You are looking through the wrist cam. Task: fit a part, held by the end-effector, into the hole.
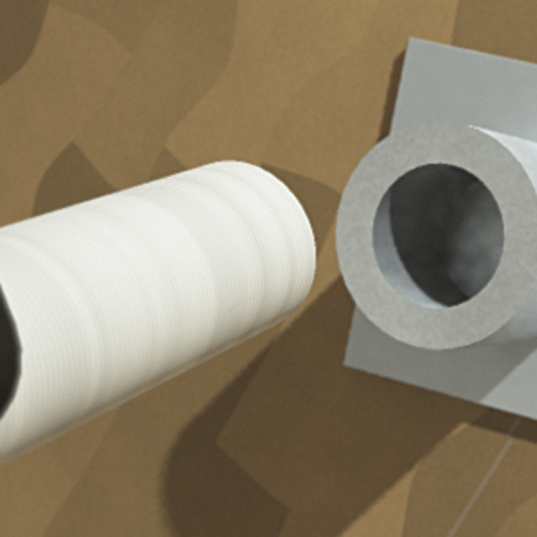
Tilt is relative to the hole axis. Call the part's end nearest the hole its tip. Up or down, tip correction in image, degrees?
Down 13°
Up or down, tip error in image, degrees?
Up 13°
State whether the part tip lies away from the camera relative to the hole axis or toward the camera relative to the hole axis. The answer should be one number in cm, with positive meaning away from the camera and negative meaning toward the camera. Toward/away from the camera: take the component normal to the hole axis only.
0.22
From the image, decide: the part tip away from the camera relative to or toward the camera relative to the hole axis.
away
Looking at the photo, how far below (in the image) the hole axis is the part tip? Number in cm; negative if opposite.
0.23
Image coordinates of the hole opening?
(437, 236)
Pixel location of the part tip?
(249, 242)
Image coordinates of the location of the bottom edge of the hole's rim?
(433, 308)
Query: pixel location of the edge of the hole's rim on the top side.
(441, 163)
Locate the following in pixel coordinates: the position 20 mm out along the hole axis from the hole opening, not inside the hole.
(369, 230)
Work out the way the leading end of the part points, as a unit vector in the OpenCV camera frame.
[0.32, -0.33, 0.89]
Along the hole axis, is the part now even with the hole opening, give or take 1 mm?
no
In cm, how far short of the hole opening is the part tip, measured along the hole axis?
4.36 cm
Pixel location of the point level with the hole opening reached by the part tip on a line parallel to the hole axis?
(420, 252)
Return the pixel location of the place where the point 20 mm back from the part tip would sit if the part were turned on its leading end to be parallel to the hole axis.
(138, 236)
